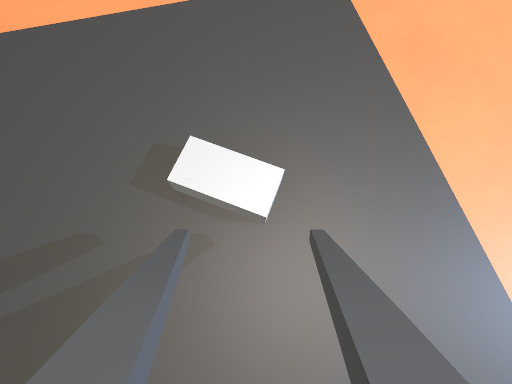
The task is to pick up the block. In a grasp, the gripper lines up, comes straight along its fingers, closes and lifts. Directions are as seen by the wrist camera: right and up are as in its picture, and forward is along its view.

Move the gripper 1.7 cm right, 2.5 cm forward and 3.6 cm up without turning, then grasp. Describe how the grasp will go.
The fingers miss it, and close on air.

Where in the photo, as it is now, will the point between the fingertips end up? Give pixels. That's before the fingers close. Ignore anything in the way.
(279, 167)

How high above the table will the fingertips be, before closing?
2.4 cm

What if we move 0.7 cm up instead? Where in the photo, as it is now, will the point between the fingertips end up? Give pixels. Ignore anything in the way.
(249, 220)

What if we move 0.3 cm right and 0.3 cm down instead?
(256, 239)

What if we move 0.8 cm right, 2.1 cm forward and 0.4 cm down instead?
(265, 234)

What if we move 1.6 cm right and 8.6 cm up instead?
(281, 62)
